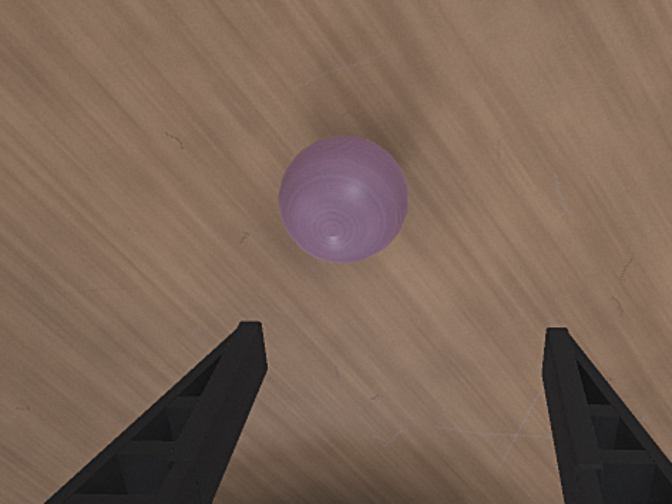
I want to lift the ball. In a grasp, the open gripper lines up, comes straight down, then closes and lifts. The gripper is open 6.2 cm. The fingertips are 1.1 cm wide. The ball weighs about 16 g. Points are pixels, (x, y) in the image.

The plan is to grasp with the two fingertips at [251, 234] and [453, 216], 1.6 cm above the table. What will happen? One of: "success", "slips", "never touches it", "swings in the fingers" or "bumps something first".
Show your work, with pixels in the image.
Way in: clear.
The fingers overlap it by 2.0 cm from their tips.
Width at the pads: 3.5 cm
Once gripped, the pads press on it about 10° from head-on.
Weight: about 16 g
Center of mass: [344, 198], 1.0 cm horizontally from the middle of where it's gripped
The pads can hold that.
Answer: success
